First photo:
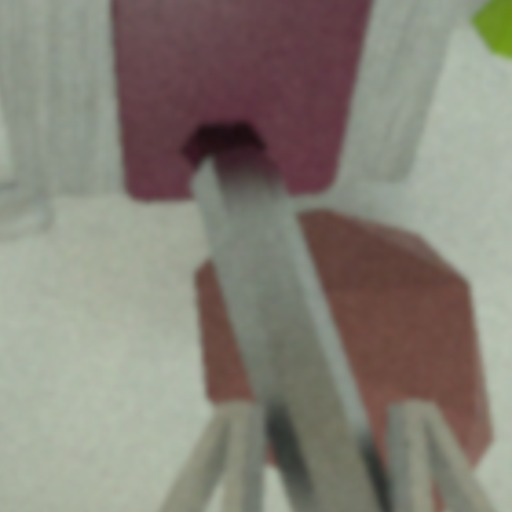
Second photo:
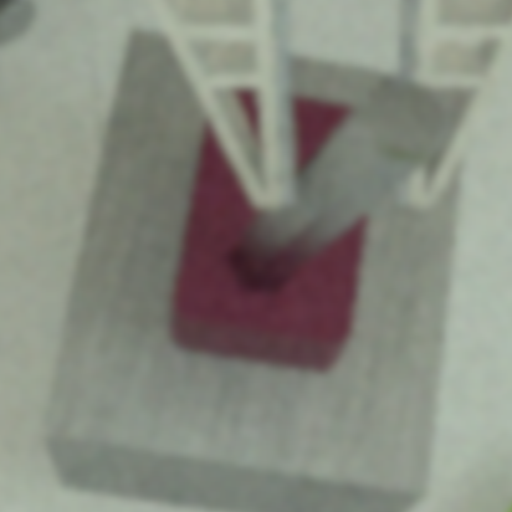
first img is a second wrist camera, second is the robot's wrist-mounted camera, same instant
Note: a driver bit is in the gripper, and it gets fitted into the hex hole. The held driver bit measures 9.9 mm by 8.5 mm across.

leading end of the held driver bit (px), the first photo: x=232, y=168
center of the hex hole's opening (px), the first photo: x=223, y=149
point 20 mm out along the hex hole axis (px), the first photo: x=240, y=298
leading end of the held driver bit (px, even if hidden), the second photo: x=269, y=248
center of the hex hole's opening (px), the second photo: x=262, y=262
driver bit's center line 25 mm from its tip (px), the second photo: x=322, y=198
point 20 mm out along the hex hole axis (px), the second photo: x=276, y=204
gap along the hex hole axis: 4 mm
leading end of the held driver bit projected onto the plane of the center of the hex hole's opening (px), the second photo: x=267, y=257
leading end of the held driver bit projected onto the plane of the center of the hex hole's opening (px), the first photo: x=229, y=143
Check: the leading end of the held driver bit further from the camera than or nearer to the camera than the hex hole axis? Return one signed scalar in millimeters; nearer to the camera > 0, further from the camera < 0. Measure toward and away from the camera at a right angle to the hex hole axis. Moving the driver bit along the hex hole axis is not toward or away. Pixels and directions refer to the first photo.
1
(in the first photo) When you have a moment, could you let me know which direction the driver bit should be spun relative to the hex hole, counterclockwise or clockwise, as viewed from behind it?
Clockwise
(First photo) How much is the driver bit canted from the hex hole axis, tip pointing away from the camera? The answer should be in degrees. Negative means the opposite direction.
-7.4
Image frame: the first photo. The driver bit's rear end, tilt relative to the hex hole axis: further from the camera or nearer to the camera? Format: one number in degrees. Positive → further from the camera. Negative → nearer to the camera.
7.4
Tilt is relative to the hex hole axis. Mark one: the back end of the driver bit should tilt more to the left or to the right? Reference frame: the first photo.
left
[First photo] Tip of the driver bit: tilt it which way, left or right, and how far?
9.5° to the right
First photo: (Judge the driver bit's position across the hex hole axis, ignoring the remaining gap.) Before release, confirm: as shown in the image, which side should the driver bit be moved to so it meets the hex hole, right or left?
Left
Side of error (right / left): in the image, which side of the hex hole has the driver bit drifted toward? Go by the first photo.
Right
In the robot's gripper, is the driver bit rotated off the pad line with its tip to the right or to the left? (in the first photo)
left
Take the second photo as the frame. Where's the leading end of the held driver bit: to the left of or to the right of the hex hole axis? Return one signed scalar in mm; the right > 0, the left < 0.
1
